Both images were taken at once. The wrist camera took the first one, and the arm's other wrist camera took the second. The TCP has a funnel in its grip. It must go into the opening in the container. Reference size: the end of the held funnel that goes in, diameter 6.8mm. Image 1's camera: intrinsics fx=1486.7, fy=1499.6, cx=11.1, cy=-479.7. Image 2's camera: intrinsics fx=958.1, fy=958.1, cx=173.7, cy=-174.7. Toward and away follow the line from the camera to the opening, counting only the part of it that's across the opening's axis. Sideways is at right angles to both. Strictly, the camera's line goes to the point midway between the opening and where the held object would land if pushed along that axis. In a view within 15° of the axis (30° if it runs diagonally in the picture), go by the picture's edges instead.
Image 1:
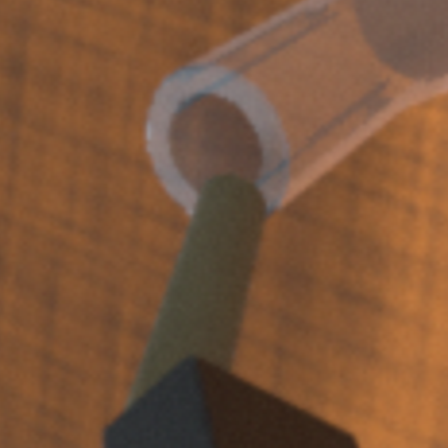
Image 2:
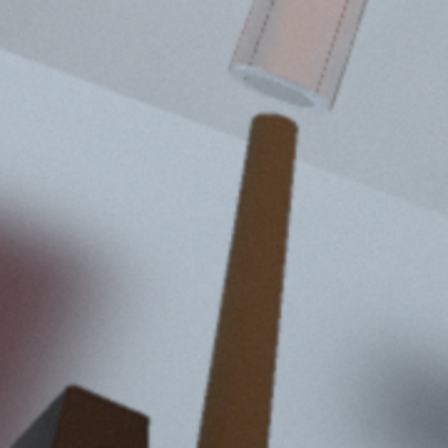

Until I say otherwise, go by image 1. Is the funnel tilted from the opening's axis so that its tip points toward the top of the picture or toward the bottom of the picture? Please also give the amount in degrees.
Up, 21.4°
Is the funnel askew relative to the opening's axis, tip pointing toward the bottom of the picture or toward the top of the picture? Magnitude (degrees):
Up, 21.4°
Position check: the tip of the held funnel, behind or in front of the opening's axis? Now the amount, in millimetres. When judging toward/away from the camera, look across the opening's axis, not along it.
In front, 1.7 mm
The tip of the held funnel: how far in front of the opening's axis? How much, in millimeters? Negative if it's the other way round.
1.7
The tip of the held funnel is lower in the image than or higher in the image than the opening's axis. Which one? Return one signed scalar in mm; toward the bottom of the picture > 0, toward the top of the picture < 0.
4.3
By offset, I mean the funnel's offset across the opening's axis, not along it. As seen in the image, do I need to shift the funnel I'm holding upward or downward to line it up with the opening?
upward
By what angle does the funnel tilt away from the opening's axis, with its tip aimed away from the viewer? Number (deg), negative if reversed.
1.2
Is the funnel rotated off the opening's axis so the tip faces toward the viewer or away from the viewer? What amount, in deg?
Away, 1.2°
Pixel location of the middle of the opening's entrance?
(214, 147)
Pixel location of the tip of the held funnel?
(233, 204)
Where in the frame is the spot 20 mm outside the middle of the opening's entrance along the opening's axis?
(91, 230)
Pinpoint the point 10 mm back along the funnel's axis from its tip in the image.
(208, 291)
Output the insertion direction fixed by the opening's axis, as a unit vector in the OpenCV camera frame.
[0.57, 0.04, 0.82]
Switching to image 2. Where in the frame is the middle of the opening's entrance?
(278, 91)
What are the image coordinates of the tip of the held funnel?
(274, 125)
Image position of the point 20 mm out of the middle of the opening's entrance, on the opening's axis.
(220, 258)
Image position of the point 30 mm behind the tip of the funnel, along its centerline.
(236, 416)
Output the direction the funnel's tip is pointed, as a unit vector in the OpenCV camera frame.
[0.19, -0.69, 0.70]
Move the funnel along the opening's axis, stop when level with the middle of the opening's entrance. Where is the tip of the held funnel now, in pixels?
(288, 86)
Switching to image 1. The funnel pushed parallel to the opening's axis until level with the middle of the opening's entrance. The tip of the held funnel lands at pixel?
(258, 184)
